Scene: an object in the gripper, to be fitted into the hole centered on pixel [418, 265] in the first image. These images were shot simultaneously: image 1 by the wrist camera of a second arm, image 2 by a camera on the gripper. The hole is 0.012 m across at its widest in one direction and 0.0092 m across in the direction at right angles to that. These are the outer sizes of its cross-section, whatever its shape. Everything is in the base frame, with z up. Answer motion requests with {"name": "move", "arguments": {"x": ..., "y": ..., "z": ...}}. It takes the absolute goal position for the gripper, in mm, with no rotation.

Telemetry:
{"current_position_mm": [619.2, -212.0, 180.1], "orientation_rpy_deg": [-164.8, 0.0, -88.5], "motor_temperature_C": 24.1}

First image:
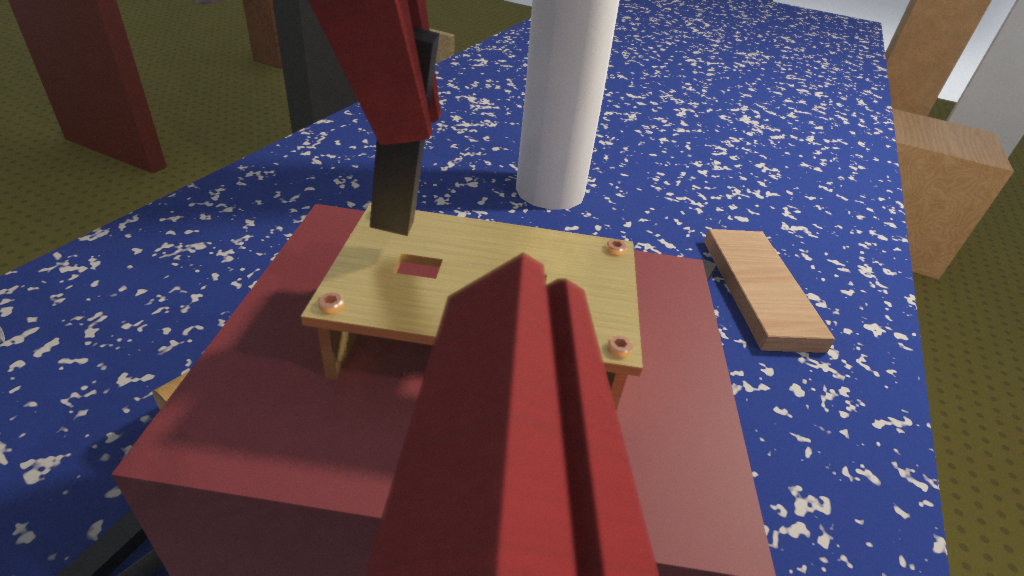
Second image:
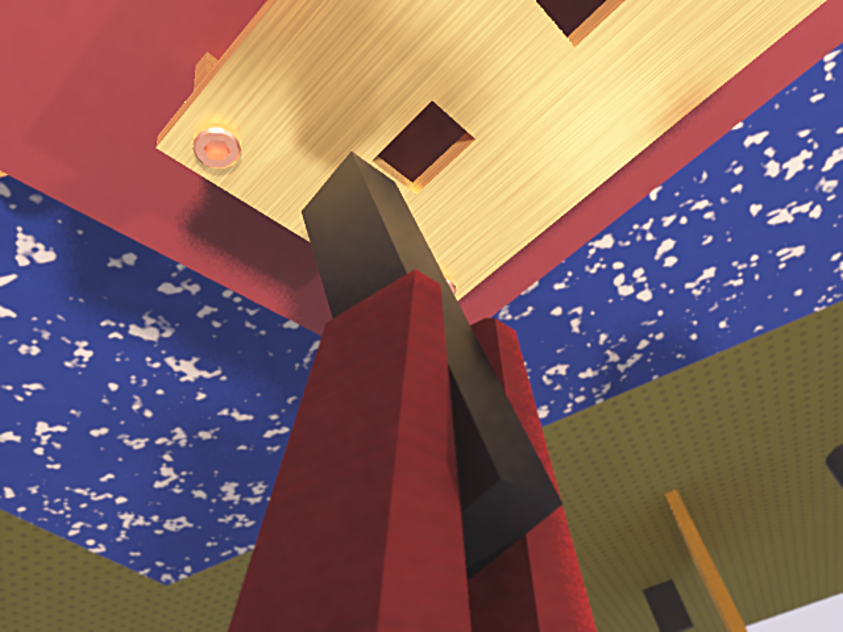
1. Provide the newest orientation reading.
[-164.8, 0.0, -88.5]

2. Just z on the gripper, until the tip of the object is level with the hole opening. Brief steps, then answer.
Now at [619.2, -212.0, 180.1]
Move by [0.0, 0.0, -7.5]
x: 619.2 + 0.0 = 619.2
y: -212.0 + 0.0 = -212.0
z: 180.1 - 7.5 = 172.6
Answer: {"name": "move", "arguments": {"x": 619.2, "y": -212.0, "z": 172.6}}

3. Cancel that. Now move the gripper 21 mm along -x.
{"name": "move", "arguments": {"x": 598.2, "y": -212.0, "z": 180.1}}
